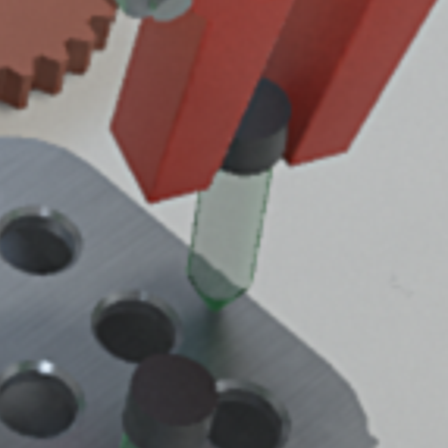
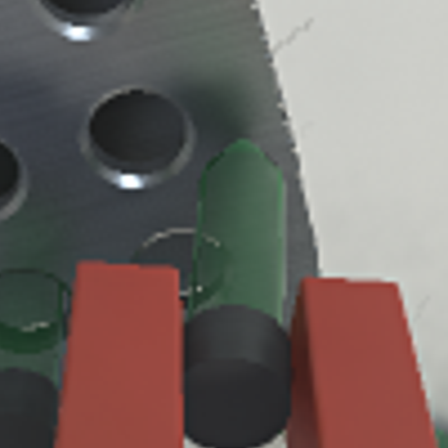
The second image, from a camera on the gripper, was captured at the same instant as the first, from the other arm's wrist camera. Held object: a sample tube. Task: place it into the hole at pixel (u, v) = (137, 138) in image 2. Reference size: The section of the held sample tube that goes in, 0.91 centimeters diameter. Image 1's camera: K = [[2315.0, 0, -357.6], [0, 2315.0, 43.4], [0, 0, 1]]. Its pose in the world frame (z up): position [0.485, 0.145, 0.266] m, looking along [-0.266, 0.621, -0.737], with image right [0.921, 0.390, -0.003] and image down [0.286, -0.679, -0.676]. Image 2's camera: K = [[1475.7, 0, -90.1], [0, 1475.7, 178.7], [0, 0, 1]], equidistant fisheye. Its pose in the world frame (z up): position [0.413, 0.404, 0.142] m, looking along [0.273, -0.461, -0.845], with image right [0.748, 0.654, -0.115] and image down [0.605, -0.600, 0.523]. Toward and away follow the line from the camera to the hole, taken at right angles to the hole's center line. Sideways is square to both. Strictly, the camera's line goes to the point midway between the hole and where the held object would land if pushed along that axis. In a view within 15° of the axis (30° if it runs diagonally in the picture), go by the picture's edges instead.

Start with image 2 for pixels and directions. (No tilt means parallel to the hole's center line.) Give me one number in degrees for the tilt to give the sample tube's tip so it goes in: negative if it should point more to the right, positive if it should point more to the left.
+6°
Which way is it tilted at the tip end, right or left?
right
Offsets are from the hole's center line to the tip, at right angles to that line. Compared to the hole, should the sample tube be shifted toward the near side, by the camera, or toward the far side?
Toward the near side, 2 mm.
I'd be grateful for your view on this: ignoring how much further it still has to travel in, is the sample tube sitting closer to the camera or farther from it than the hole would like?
farther
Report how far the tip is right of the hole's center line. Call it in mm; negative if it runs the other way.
12
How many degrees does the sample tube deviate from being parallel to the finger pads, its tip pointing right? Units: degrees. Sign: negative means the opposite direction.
6
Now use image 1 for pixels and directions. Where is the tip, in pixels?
(214, 305)
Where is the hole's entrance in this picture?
(136, 326)
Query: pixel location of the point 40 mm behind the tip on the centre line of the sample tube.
(243, 130)
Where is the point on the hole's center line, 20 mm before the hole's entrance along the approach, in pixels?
(159, 239)
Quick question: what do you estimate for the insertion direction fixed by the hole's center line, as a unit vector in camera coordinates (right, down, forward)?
[0.00, 0.68, 0.74]
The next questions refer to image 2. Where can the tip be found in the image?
(243, 147)
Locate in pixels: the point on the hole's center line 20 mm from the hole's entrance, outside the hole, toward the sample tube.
(140, 237)
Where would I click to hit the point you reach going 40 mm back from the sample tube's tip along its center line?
(232, 371)
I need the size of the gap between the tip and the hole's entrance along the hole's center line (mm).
0 mm
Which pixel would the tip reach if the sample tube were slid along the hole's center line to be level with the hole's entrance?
(243, 146)
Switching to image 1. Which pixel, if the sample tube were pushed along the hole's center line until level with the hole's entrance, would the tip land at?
(214, 306)
